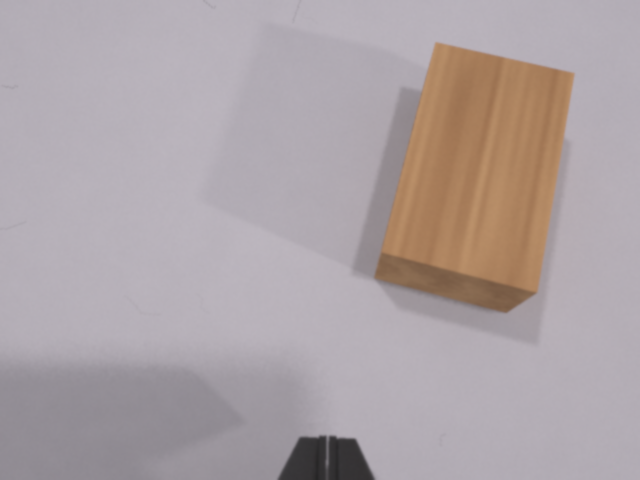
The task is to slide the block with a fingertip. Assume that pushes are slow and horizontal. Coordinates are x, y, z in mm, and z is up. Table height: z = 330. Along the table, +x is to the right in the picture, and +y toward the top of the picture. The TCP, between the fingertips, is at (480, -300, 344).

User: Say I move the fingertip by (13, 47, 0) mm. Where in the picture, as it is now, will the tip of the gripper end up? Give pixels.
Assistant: (389, 207)

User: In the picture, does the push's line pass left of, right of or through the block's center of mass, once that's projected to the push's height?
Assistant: Left of it

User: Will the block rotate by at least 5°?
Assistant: Yes
